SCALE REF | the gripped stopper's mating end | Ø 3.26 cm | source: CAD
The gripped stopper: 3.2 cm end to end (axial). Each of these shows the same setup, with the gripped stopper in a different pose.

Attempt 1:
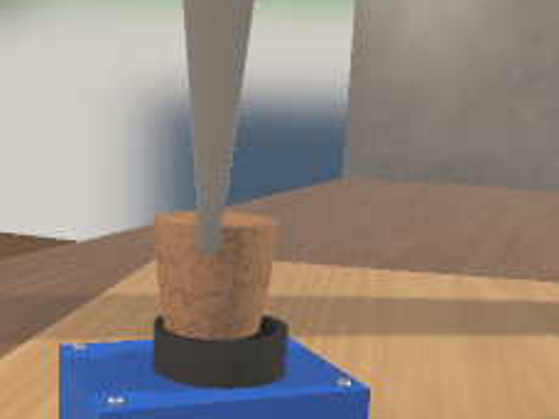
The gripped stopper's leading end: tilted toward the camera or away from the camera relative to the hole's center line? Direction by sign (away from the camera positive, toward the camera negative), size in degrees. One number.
0

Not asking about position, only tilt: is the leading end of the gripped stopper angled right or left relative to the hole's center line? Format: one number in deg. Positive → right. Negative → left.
0
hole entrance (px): (220, 324)
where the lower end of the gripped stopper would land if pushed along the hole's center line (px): (211, 327)

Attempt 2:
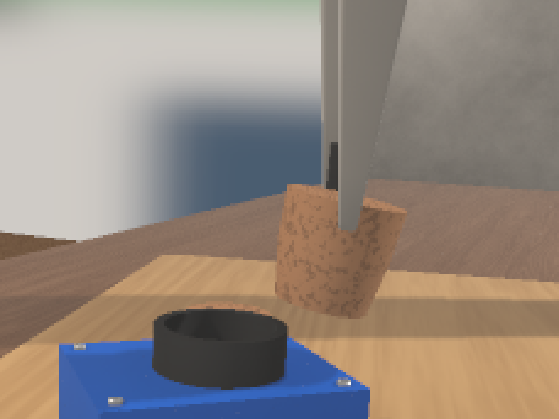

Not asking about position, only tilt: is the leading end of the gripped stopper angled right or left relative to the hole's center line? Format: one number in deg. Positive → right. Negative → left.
-10
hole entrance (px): (220, 324)
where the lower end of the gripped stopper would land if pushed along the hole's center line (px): (318, 327)

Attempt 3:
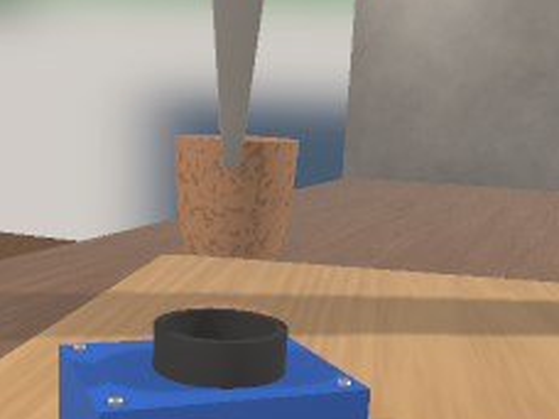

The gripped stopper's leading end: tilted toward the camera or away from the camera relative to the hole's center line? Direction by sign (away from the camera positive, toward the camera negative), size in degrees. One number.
0

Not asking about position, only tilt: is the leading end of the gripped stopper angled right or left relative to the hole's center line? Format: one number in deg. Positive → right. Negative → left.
0
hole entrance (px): (220, 324)
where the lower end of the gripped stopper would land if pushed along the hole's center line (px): (227, 326)

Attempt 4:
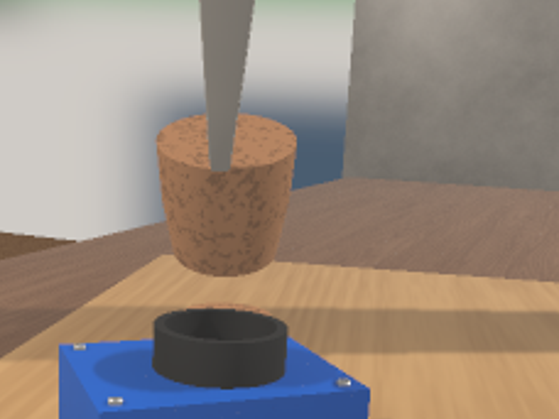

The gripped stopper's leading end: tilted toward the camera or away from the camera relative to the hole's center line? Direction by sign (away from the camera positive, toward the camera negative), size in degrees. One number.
21

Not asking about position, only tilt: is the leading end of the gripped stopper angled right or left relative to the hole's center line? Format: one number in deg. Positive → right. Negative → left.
1
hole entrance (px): (220, 324)
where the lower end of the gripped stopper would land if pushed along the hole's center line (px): (220, 340)

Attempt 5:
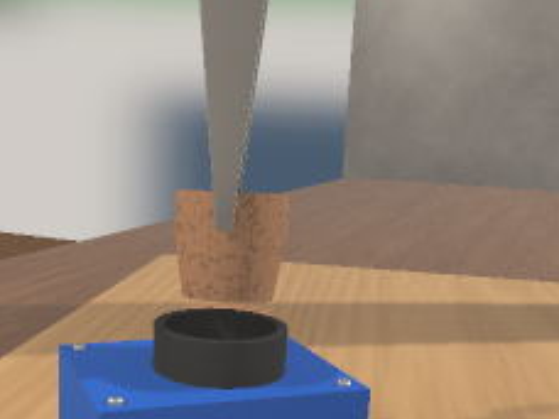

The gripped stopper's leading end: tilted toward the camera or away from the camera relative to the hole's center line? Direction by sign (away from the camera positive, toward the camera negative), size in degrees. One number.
-7

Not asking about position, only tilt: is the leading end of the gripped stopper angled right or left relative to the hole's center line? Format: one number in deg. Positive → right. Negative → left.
0
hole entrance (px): (220, 324)
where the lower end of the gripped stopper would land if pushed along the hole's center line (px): (226, 317)

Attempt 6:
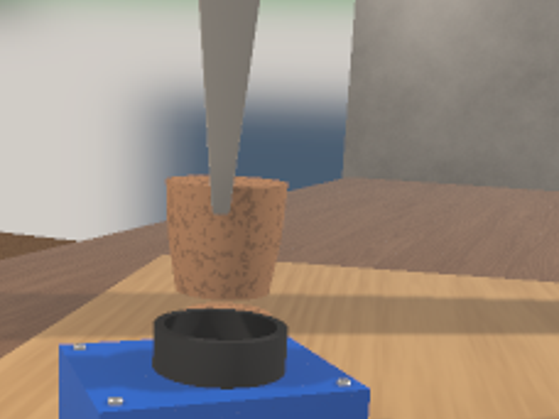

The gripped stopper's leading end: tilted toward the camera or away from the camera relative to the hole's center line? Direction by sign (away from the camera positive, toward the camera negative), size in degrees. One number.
0

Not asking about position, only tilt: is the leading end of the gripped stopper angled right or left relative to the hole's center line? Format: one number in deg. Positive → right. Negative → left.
0
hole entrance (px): (220, 324)
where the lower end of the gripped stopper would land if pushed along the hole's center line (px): (220, 324)

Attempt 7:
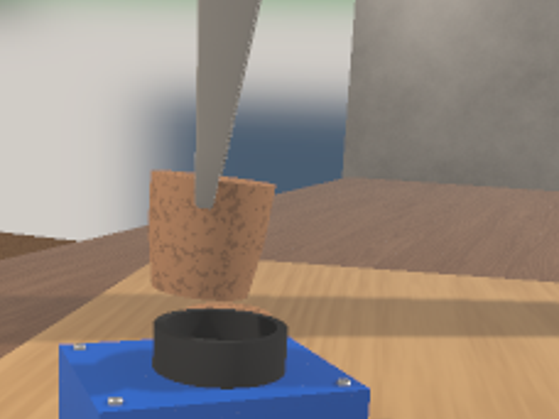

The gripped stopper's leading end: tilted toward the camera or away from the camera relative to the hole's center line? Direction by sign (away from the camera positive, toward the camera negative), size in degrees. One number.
-2

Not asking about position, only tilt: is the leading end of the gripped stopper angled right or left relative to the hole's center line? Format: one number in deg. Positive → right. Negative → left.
-5
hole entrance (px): (220, 324)
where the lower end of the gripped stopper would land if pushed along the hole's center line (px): (198, 331)

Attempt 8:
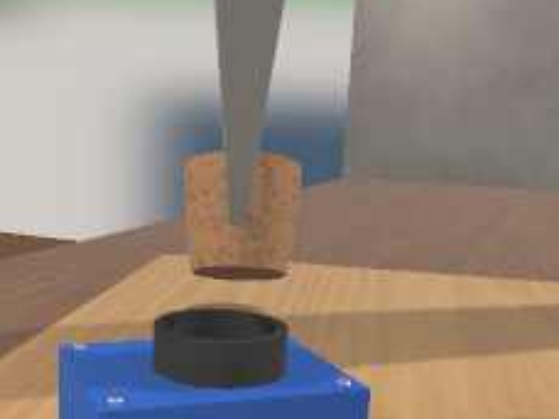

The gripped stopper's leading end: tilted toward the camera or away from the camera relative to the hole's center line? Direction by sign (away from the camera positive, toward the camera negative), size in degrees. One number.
-20

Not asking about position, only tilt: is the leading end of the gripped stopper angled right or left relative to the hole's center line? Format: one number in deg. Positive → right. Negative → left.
0
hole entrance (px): (220, 324)
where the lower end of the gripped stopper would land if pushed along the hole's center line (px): (236, 325)
